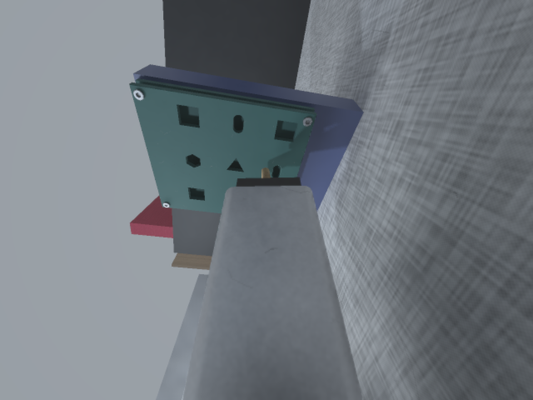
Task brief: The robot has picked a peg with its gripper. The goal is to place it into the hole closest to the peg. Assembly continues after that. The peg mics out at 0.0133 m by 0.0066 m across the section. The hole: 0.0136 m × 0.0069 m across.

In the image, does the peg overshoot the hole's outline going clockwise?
No.

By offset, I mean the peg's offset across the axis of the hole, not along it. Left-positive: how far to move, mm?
-9.7 mm

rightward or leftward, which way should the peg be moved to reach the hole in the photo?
rightward

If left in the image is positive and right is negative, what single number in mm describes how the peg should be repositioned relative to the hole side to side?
-9.7 mm

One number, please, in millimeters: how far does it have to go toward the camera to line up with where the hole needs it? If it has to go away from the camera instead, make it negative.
-3.5 mm

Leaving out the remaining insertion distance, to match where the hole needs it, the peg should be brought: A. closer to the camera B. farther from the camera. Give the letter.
B

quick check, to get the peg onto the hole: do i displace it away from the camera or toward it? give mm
away from the camera, 3.5 mm
